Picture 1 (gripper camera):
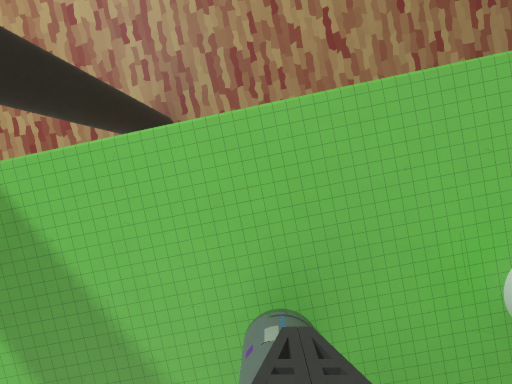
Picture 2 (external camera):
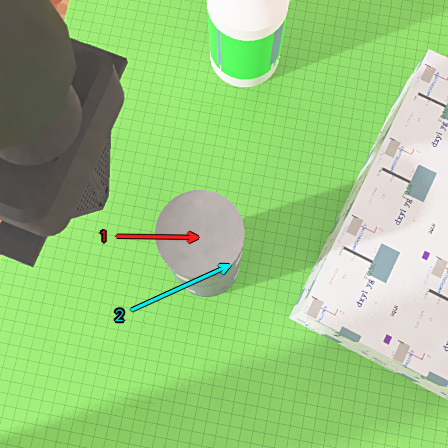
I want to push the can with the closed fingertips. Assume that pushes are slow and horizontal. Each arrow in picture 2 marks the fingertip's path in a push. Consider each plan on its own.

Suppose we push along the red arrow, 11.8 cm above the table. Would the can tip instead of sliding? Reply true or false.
true

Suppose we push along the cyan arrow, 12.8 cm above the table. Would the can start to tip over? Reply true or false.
true
